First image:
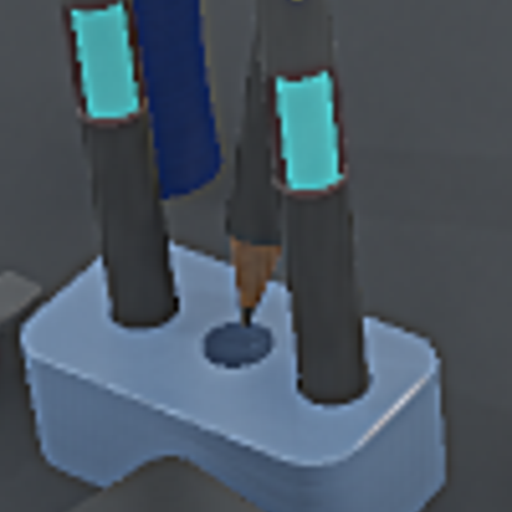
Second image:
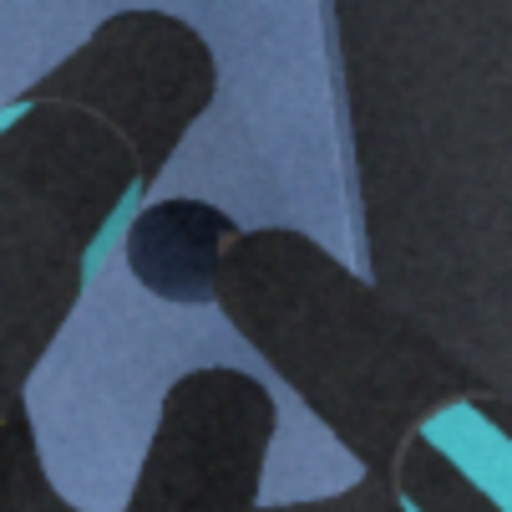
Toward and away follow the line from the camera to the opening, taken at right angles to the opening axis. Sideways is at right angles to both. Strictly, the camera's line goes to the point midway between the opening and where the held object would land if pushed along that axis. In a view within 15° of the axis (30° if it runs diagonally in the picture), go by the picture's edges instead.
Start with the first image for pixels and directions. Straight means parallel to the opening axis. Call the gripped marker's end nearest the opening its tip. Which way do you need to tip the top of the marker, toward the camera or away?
toward
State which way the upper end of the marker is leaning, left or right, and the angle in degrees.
Right, 15.0 degrees
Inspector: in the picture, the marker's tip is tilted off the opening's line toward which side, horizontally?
Left
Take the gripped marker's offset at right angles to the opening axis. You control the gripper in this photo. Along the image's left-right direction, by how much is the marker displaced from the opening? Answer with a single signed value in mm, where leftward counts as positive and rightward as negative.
-1.6 mm
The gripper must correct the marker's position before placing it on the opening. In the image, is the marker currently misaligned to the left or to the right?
To the right
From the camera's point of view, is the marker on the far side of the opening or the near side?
The far side
